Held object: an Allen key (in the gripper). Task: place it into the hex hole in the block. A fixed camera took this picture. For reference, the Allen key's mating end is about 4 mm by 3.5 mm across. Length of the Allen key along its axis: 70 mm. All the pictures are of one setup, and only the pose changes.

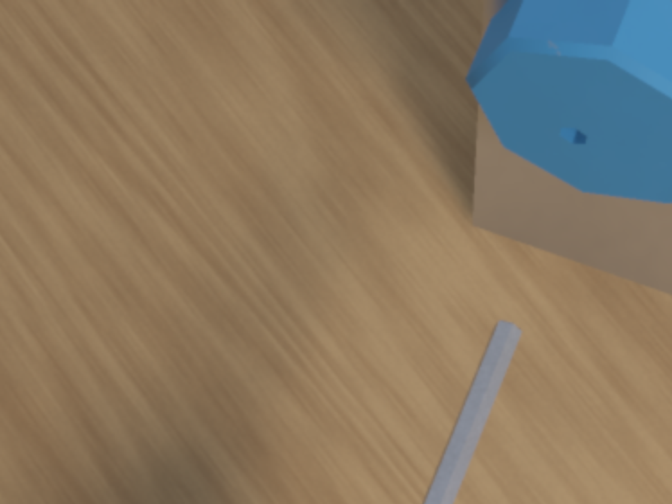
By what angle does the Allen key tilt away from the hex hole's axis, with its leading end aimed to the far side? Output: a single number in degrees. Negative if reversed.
1.3
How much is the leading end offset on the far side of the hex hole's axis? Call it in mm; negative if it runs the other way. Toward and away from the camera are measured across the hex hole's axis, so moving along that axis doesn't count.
9.4
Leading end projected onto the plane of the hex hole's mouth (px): (570, 170)

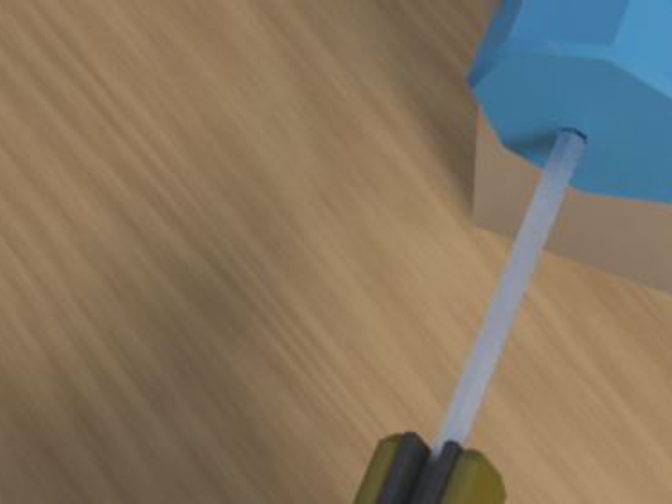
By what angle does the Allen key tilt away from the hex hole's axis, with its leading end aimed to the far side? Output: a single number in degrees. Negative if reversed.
-0.3
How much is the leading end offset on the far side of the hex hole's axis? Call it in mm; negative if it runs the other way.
0.0
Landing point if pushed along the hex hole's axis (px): (572, 135)

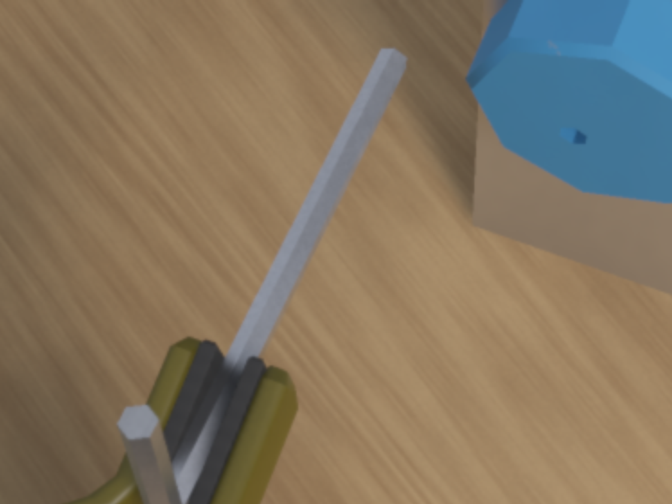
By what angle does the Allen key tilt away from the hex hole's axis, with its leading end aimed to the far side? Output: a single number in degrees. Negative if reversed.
6.4
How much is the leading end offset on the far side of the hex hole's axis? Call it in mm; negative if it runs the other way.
-6.4
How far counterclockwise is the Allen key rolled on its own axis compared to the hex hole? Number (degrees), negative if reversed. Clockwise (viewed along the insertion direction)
0.0
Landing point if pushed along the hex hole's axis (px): (404, 34)

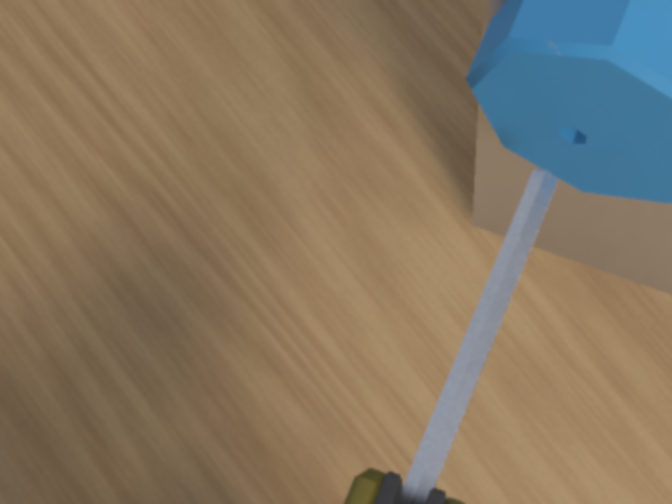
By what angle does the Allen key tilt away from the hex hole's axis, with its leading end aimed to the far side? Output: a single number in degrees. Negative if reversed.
4.9
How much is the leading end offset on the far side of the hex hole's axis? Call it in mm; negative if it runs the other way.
-2.6
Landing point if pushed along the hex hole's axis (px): (566, 122)

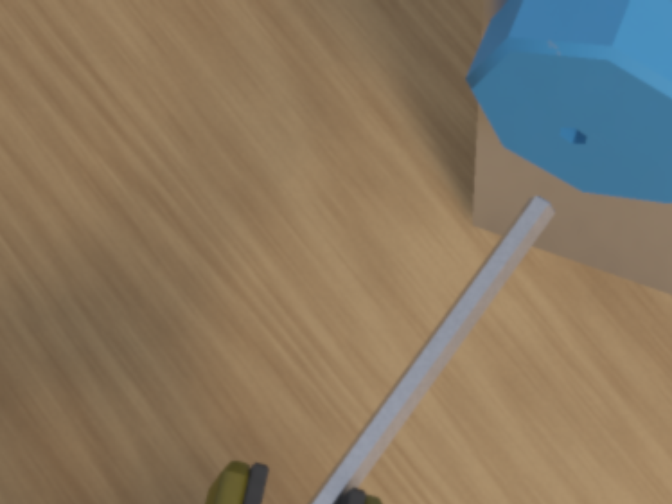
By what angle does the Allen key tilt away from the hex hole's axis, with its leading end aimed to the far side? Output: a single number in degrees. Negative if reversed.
-3.0
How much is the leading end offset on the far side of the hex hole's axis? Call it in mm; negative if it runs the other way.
-1.6
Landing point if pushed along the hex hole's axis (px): (573, 129)

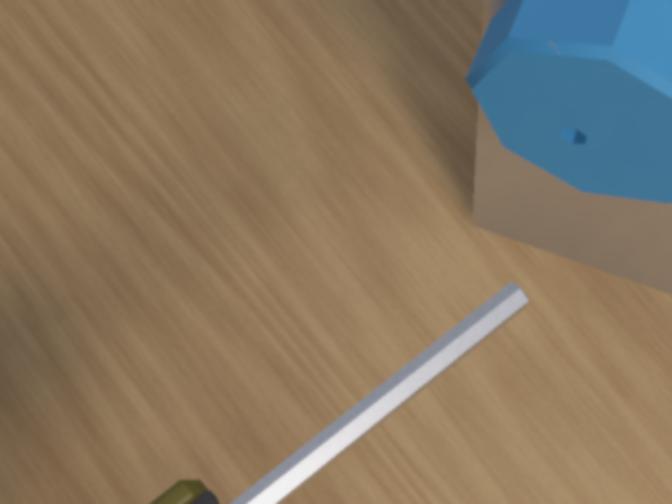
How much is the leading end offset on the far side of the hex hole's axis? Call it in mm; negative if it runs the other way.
1.0
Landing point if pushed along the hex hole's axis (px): (579, 142)

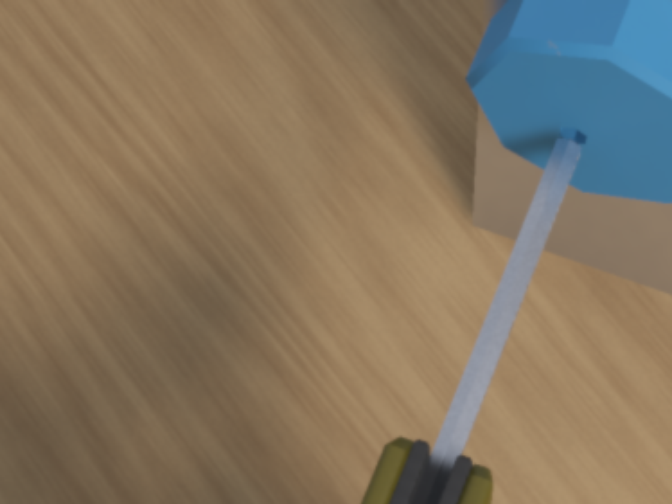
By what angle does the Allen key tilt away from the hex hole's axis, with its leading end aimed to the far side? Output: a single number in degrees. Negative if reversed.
0.0
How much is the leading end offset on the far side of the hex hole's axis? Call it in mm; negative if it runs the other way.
0.0
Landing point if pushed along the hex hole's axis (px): (573, 135)

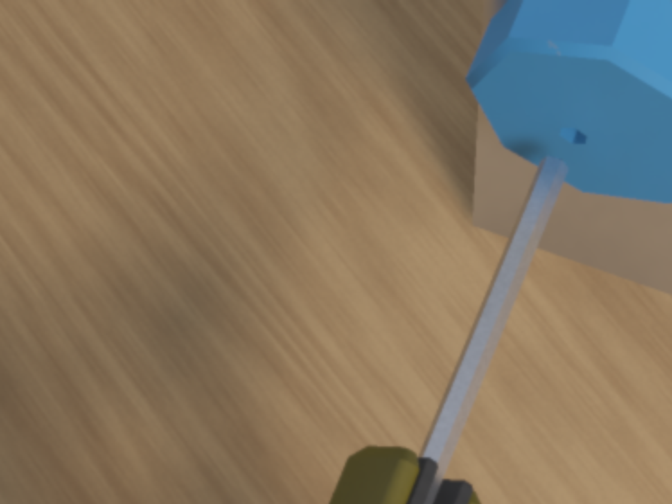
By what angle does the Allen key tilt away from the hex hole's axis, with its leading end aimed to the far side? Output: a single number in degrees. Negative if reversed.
2.9
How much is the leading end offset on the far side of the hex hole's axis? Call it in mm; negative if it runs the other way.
2.0
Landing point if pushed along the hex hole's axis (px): (564, 140)
